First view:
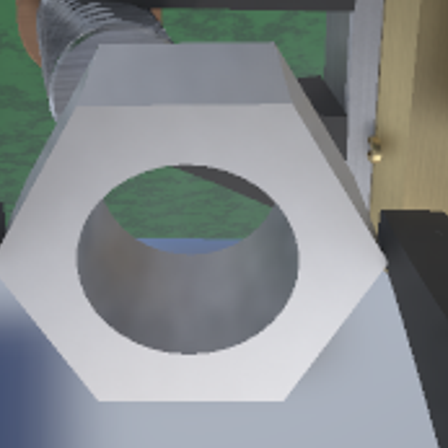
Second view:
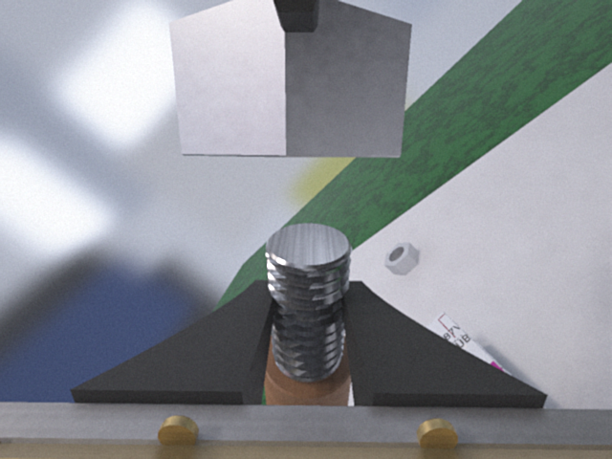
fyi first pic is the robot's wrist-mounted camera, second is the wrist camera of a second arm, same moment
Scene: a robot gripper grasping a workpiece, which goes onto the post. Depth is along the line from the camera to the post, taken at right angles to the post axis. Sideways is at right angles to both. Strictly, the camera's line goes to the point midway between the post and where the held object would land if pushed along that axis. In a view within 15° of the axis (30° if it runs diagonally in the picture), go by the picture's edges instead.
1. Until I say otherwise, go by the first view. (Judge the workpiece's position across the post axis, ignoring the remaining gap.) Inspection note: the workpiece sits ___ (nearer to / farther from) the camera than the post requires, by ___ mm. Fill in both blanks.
Farther from, 4.9 mm
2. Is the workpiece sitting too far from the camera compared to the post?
Yes
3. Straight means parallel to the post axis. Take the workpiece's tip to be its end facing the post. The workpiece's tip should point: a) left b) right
a
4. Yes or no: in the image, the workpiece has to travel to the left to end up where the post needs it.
Yes
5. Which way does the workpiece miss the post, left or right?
right
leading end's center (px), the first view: (189, 176)
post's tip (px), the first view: (120, 93)
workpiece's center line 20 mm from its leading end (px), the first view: (187, 262)
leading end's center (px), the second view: (294, 155)
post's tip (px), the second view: (308, 241)
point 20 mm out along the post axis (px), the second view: (308, 169)
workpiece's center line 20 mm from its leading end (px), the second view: (293, 50)
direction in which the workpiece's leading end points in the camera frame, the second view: [-0.01, 0.97, 0.25]
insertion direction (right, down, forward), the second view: [0.00, 0.88, 0.47]
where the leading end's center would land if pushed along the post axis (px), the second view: (295, 253)
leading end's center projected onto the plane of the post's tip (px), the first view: (156, 107)
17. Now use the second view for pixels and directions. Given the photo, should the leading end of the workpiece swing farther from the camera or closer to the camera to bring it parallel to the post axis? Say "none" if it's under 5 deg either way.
farther
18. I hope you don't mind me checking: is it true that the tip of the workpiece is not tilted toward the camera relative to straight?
No
